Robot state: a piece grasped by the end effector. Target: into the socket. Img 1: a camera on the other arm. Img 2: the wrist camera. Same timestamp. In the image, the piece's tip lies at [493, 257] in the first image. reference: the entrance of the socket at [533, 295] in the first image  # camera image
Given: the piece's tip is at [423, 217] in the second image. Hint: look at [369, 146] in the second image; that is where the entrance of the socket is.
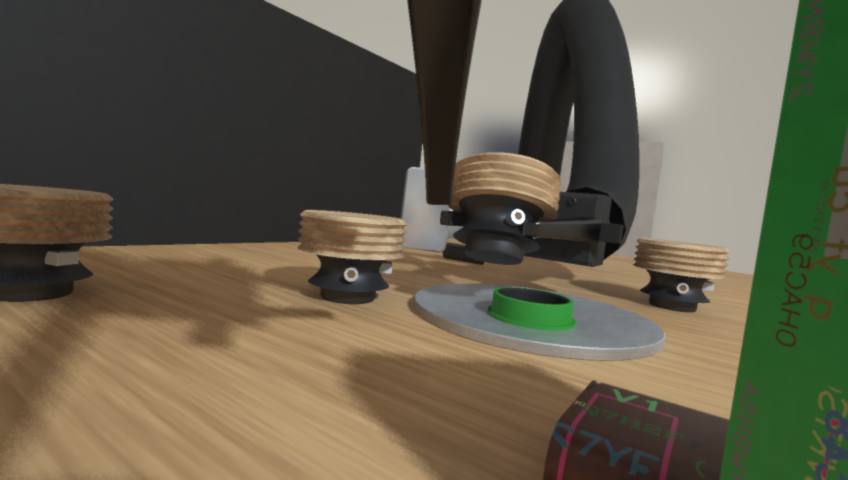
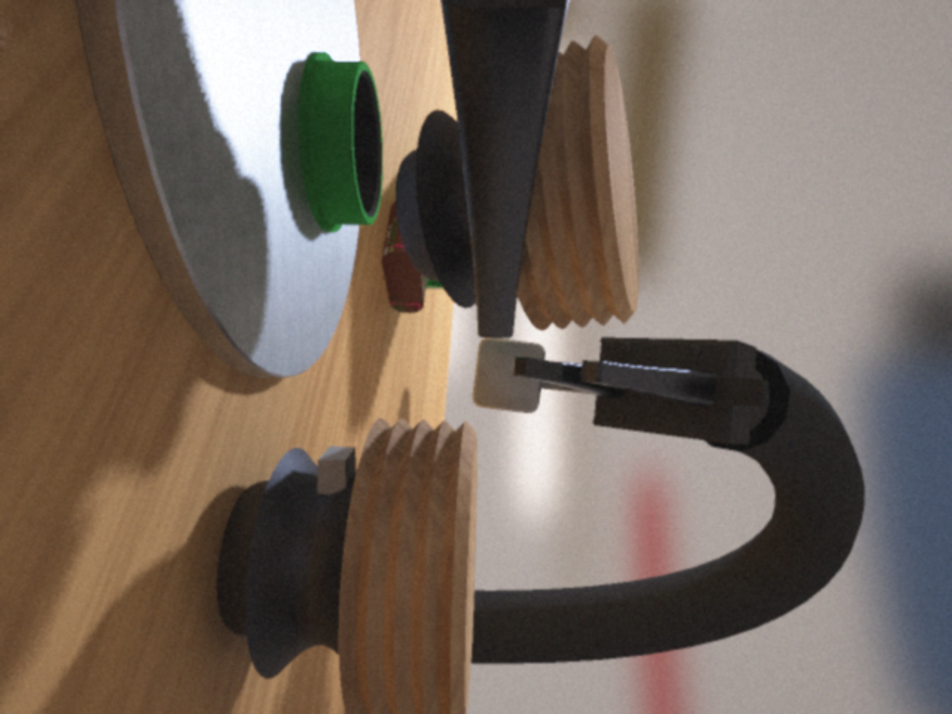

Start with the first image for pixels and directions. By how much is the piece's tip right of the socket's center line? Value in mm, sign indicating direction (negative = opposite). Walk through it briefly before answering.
Tip at [493, 257], socket at [533, 295]
Gap along the axis ≈ 15.5 mm
Pushed straight in, it lands at [489, 287]
Its miss has a component of 43.9 px left
Scale that way ≈ 2.02 px/mm
Offset = 43.9 / 2.02 = 21.7 mm
Final answer: -21.7
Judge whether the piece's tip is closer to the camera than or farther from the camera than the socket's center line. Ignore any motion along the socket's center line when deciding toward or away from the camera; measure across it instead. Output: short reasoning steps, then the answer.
The first image: tip at [493, 257], socket at [533, 295]
The second image: tip at [423, 217], socket at [369, 146]
Let g be the gap along the axis, d the offset away from the first image's camera, and s the offset to the right in the first image
s ≈ -21.7 mm
In the first image it looks 16.0 mm out along the axis: 0.98 g + 0.18 d + 0.01 s = 16.0
In the second image it looks 15.5 mm across the axis (down is positive): -0.53 d - 0.85 s = 15.5
Solving: g = 15.5 mm, d = 5.6 mm
Final answer: farther
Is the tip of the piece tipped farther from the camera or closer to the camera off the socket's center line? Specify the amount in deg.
closer, 19 deg
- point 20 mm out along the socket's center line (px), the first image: [538, 255]
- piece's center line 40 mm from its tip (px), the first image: [504, 185]
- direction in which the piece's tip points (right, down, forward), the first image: [-0.18, 0.96, -0.23]
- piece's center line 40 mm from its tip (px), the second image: [595, 189]
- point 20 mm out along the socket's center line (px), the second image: [448, 147]
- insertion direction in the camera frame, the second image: [-1.00, -0.03, 0.03]
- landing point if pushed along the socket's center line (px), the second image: [358, 215]
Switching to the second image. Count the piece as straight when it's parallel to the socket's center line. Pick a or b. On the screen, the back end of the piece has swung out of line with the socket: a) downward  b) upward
b
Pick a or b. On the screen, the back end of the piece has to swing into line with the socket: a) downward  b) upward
a
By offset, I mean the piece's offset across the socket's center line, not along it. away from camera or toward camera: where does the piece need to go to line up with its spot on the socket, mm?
away from camera, 15.3 mm
